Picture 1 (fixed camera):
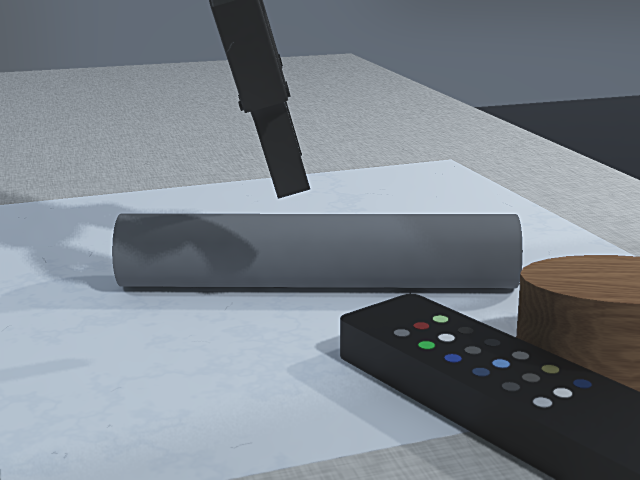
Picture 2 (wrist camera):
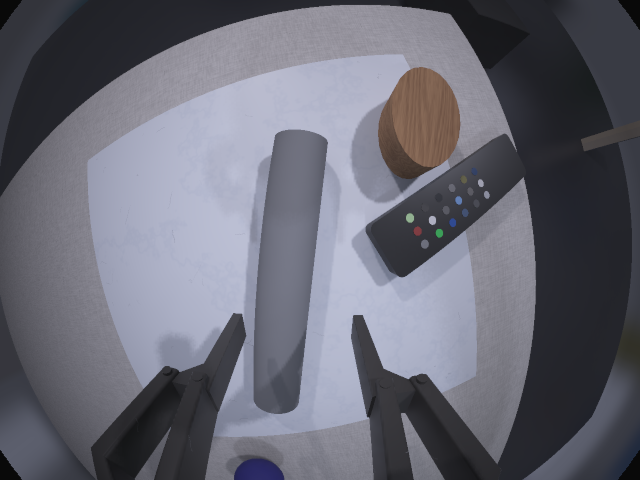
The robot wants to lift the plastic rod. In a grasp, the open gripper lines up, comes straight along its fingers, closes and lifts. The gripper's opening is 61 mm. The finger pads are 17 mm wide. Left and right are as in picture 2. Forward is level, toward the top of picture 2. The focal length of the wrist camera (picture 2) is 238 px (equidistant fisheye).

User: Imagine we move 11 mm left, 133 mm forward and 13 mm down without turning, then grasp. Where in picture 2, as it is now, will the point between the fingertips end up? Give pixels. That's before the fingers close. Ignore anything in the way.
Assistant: (282, 106)

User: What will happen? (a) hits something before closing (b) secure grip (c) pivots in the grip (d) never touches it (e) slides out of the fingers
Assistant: d
